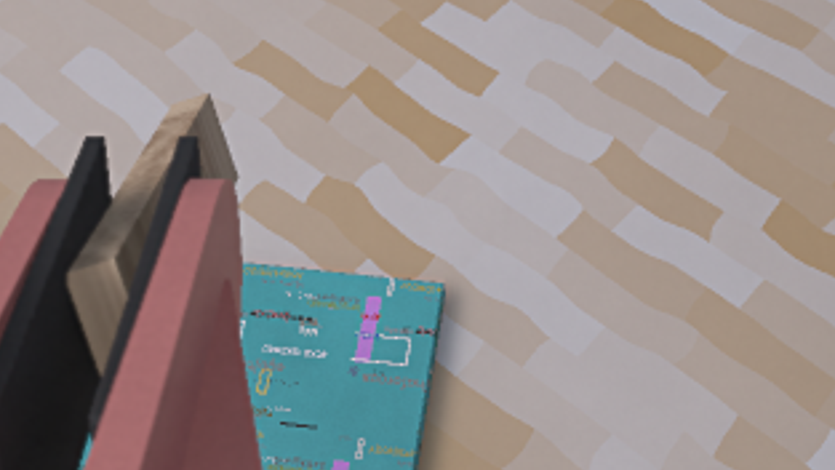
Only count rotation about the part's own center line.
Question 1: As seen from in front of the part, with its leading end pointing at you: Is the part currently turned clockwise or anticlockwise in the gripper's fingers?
Clockwise
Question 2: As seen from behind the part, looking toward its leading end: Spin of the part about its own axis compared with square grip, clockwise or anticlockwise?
Anticlockwise
